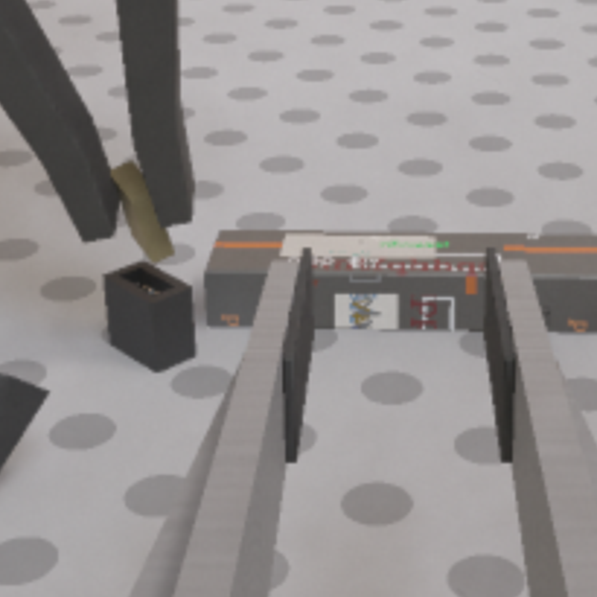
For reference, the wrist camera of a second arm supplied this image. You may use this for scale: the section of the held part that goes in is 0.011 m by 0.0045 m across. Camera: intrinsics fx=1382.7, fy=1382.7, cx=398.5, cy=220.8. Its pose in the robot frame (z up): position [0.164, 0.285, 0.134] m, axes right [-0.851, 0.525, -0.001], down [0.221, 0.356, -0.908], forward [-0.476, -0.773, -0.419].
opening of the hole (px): (146,281)
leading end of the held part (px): (153,246)
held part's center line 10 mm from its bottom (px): (139,202)
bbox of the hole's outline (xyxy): [118, 267, 175, 295]
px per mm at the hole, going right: 5.4
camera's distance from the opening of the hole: 26.6 cm
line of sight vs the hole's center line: 63°
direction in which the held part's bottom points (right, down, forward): [0.17, 0.80, 0.57]
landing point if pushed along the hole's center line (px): (157,286)
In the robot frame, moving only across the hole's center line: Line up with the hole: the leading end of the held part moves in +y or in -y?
-y
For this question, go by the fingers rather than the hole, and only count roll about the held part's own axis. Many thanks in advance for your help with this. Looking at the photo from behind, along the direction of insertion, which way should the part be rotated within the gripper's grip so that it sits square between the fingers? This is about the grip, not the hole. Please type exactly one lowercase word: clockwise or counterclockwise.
clockwise
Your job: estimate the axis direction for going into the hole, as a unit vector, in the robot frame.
[0.00, 0.00, -1.00]
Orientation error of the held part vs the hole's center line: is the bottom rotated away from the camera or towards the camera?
away
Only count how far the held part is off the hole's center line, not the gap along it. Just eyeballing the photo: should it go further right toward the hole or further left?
It should go further left.
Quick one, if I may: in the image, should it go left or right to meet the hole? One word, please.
left
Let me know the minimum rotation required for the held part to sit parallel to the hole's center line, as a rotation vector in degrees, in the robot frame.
[4, -14, 0]
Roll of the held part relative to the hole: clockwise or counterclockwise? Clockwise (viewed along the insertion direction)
clockwise
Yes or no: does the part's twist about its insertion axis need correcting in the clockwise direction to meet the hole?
No
